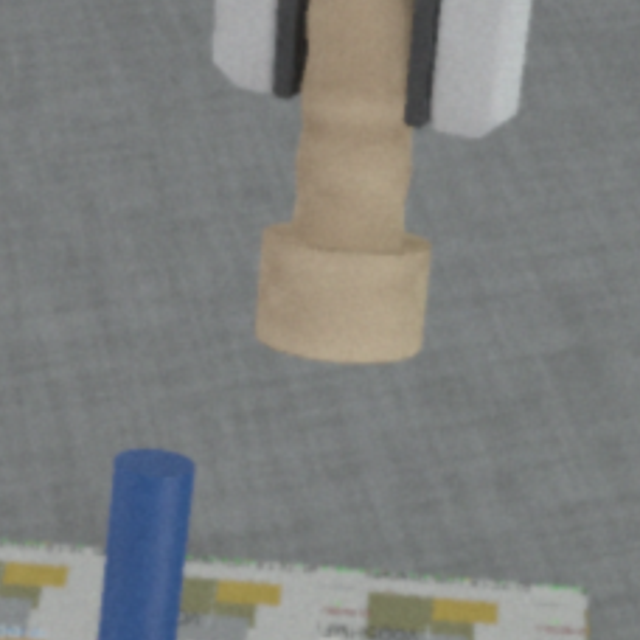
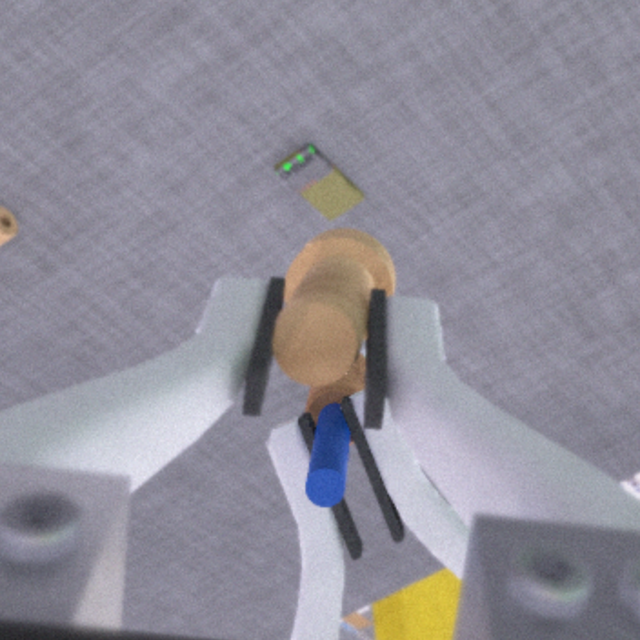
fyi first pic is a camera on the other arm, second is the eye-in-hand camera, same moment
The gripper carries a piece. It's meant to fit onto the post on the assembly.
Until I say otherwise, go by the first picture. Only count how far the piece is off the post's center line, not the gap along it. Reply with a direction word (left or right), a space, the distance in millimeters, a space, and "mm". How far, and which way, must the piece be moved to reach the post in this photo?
left 14 mm
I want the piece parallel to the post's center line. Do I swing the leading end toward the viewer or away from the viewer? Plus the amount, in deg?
Away, 1°
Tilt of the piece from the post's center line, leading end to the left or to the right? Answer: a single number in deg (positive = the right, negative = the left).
2
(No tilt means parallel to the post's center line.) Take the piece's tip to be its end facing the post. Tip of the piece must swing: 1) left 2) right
1
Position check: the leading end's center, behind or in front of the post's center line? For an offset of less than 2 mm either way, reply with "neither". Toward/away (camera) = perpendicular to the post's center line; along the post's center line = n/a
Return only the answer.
Behind
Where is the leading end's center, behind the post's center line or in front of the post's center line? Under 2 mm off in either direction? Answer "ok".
Behind
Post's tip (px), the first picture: (155, 462)
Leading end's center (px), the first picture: (337, 342)
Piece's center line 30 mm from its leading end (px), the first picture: (366, 23)
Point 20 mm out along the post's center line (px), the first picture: (180, 212)
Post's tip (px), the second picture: (325, 488)
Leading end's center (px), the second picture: (344, 278)
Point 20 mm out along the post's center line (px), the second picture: (316, 543)
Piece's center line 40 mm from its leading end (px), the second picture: (314, 343)
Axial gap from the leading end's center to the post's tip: 3 mm
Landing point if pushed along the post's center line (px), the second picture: (345, 275)
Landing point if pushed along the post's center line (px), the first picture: (333, 371)
